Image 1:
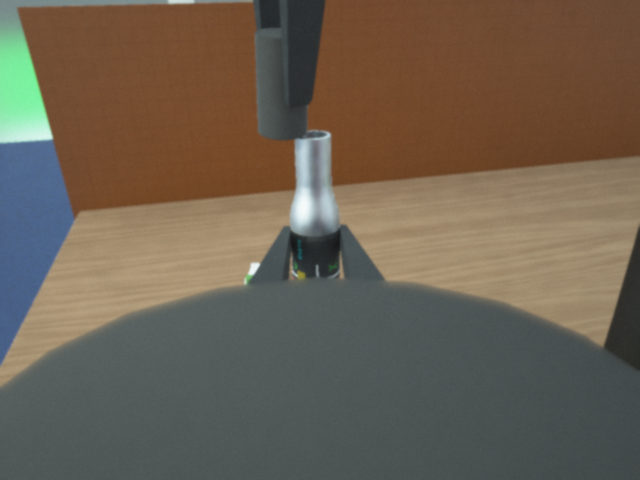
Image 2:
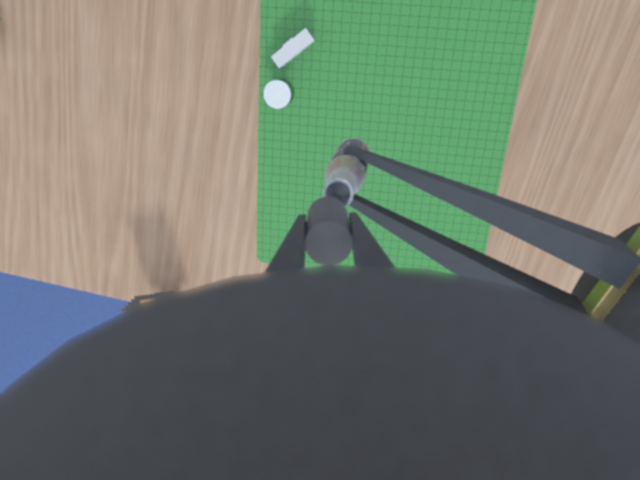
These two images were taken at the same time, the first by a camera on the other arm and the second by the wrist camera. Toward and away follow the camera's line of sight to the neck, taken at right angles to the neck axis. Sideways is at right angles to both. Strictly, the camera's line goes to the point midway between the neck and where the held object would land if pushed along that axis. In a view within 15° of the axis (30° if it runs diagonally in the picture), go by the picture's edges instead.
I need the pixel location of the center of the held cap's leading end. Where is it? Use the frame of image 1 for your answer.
(282, 131)

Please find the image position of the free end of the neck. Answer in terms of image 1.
(312, 134)

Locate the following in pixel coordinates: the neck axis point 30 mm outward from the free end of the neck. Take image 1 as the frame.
(309, 30)

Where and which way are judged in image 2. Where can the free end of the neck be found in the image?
(338, 193)

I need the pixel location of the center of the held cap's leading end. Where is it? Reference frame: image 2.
(327, 216)

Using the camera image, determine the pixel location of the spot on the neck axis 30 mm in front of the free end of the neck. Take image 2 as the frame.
(328, 219)

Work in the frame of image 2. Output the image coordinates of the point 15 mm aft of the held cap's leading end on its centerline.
(328, 229)

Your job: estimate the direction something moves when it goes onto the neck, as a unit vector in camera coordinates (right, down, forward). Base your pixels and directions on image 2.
[0.14, -0.35, 0.93]

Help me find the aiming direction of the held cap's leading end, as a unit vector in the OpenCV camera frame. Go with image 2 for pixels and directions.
[0.00, -0.36, 0.93]

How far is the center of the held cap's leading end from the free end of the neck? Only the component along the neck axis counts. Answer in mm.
1.1 mm

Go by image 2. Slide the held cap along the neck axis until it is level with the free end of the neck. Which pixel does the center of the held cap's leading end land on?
(327, 215)

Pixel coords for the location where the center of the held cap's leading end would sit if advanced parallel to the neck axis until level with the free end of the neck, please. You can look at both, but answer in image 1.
(282, 135)

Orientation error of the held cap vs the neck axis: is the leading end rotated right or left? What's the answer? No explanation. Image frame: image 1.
Left

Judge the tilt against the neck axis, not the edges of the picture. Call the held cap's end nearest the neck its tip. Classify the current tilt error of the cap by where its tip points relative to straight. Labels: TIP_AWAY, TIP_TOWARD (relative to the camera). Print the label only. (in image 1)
TIP_AWAY

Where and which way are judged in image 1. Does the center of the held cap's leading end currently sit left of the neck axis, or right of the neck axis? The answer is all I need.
Left

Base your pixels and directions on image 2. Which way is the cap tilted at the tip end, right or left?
Left

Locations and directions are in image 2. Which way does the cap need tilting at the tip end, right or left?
Right
